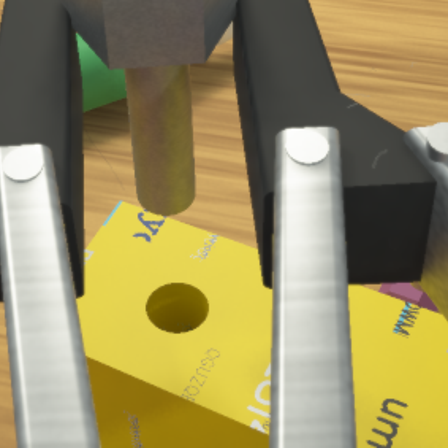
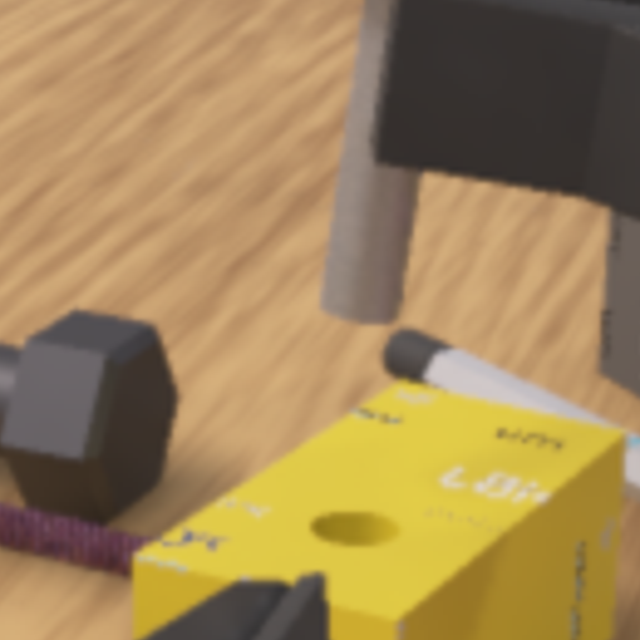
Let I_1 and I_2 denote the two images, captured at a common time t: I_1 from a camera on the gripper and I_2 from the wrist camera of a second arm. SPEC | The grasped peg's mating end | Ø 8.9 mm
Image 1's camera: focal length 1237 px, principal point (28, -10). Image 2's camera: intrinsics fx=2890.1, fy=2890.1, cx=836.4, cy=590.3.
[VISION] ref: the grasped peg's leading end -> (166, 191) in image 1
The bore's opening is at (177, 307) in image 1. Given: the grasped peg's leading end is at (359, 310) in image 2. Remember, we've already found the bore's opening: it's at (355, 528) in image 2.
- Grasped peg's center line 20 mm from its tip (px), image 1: (159, 102)
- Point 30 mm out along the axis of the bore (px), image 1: (166, 176)
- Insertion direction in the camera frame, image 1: [0.12, 0.80, 0.59]
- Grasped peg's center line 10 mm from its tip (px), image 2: (372, 224)
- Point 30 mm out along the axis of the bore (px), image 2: (365, 277)
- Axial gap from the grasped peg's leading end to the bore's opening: 26 mm
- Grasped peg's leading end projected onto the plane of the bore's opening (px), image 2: (351, 529)
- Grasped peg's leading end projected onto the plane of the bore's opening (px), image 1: (175, 305)
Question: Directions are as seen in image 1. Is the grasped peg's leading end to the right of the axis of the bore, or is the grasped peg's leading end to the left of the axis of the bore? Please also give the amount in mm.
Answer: 0 mm
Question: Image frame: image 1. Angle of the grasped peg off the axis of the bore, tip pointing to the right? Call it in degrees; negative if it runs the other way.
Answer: 0
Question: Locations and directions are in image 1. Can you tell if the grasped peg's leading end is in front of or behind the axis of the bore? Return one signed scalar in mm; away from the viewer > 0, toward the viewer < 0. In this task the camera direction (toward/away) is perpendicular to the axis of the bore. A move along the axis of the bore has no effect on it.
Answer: 0
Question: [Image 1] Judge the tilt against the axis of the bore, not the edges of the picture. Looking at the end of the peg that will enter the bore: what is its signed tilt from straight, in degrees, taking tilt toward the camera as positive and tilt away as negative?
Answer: -6°
